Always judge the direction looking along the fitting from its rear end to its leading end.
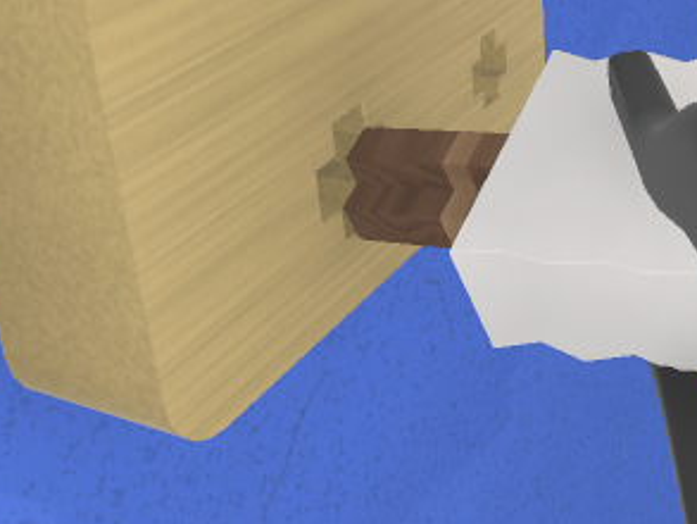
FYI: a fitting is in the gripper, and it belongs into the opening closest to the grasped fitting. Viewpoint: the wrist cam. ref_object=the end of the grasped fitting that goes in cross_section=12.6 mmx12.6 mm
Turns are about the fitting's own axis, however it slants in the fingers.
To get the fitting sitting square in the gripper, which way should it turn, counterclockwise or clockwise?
clockwise
